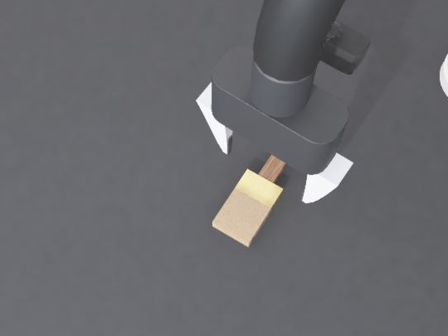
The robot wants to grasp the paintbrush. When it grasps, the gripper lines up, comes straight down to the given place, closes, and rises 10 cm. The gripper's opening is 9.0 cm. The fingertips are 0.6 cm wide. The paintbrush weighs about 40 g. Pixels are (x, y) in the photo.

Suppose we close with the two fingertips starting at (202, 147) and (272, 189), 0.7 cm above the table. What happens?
A finger hits the paintbrush on the way in.
